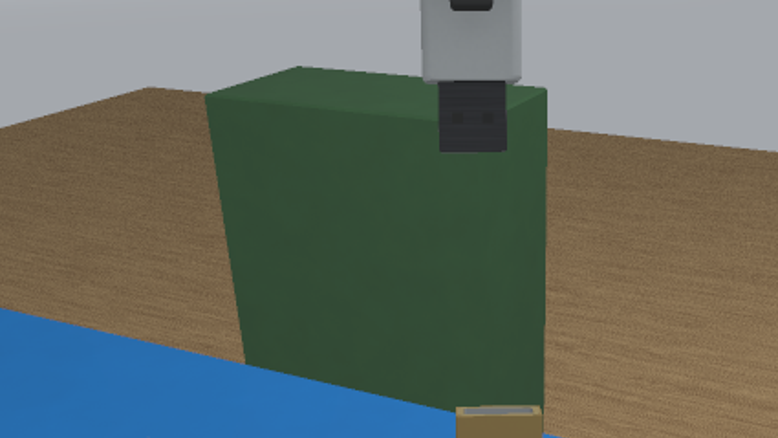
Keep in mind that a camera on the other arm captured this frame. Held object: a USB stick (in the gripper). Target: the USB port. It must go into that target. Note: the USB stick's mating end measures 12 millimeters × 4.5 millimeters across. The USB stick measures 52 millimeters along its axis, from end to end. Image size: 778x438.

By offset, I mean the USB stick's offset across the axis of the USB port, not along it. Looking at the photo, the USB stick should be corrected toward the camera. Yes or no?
Yes
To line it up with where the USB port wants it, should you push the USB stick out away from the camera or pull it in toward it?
Pull in
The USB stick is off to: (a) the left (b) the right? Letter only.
a
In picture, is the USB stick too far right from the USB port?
No
